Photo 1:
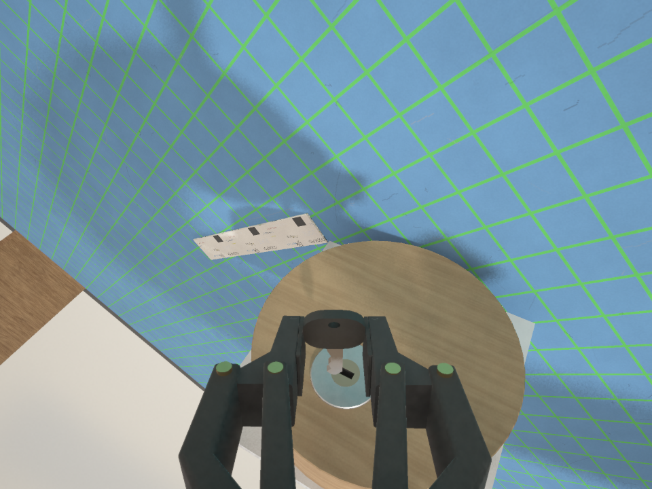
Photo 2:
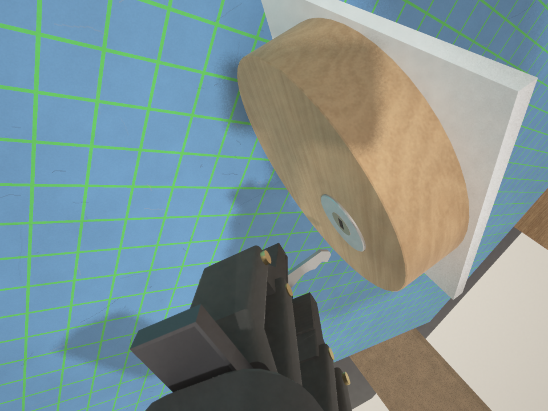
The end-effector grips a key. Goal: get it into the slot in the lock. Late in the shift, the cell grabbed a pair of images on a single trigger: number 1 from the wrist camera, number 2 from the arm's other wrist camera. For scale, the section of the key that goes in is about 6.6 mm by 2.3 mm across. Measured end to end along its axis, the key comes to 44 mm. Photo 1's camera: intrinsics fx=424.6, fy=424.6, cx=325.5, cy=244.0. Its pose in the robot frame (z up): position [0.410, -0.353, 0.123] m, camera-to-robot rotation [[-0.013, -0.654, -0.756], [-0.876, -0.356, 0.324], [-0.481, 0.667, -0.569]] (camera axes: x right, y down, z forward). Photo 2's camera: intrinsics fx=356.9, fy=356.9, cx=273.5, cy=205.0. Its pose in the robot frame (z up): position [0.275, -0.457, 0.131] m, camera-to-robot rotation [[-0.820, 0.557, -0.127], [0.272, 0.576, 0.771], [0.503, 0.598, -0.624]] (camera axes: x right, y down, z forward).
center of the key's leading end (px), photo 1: (334, 371)
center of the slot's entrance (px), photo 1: (345, 372)
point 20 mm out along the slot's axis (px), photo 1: (346, 351)
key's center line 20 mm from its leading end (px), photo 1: (334, 348)
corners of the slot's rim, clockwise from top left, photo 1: (339, 365), (354, 373), (351, 379), (336, 371)
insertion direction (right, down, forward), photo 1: [0.01, 0.65, 0.76]
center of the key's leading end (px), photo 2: (329, 252)
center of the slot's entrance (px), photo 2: (341, 223)
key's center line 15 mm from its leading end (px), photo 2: (301, 272)
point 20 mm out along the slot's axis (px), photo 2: (304, 249)
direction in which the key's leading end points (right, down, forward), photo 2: [0.82, -0.56, 0.13]
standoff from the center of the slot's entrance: 12.2 mm
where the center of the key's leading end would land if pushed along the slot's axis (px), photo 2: (351, 236)
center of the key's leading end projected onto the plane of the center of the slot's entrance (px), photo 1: (334, 383)
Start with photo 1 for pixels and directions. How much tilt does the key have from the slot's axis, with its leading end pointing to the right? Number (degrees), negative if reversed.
0
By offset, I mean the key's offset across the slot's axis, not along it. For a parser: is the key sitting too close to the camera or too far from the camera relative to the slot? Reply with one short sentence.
It is too close to the camera.
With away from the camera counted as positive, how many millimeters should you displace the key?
5.2 mm
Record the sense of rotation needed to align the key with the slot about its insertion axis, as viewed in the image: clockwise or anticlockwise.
clockwise
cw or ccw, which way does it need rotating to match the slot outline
cw
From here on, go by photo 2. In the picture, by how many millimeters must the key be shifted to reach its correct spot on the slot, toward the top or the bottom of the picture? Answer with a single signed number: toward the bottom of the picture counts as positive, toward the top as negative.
-6.9 mm
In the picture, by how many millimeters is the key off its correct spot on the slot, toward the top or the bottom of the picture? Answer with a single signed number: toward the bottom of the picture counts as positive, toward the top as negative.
+6.9 mm
